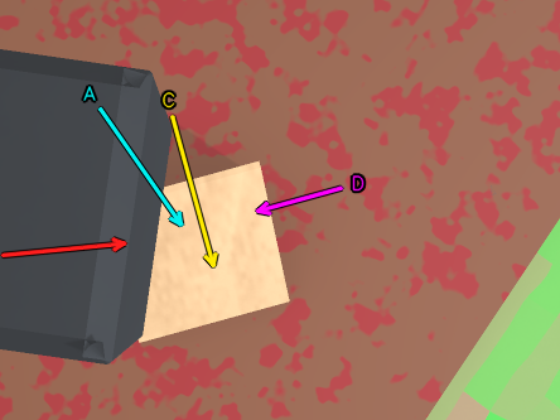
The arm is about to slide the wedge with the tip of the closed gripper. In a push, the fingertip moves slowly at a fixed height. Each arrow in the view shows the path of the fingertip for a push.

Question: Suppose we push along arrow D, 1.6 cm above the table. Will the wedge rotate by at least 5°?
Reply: No.
